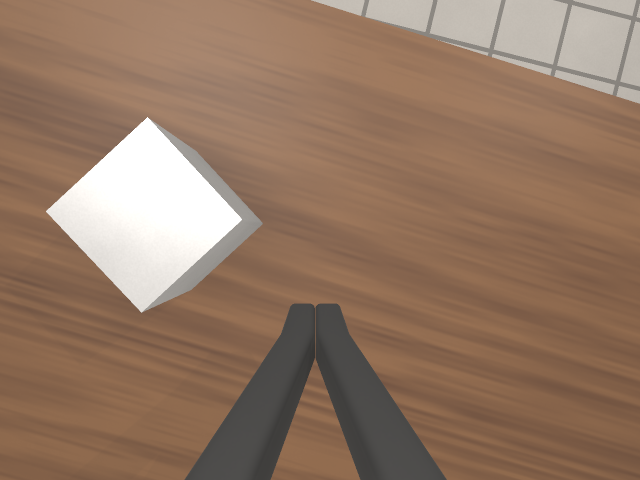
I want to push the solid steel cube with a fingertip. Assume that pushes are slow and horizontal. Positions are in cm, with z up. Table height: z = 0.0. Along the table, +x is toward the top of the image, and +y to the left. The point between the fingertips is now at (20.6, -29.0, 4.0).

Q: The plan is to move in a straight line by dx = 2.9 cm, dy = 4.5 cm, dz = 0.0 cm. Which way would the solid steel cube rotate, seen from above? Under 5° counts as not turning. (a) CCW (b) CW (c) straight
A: c

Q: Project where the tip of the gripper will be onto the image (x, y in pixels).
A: (191, 240)

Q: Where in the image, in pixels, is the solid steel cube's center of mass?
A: (173, 218)

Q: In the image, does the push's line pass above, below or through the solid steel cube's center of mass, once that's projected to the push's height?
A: Through it

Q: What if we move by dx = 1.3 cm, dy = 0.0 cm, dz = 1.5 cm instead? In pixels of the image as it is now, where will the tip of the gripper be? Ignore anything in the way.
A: (315, 291)

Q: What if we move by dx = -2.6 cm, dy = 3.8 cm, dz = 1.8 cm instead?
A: (197, 413)
